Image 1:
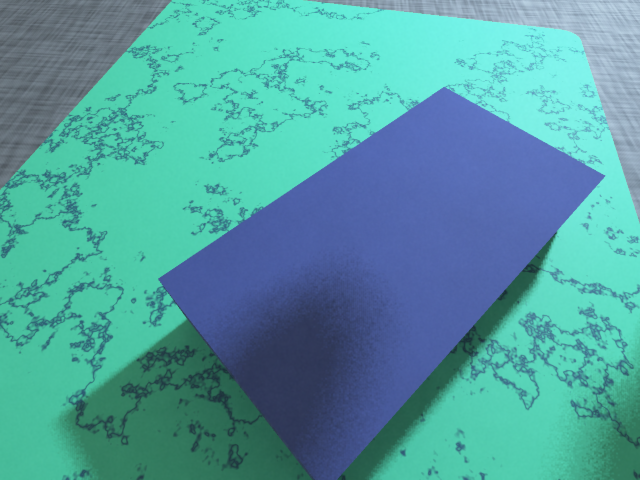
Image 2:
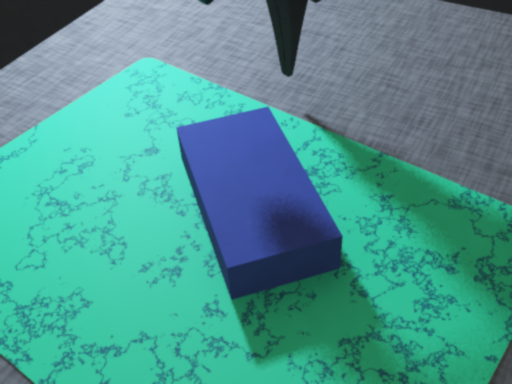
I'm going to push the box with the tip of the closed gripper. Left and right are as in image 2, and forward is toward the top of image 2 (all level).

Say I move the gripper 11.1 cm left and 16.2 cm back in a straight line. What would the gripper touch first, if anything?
The box
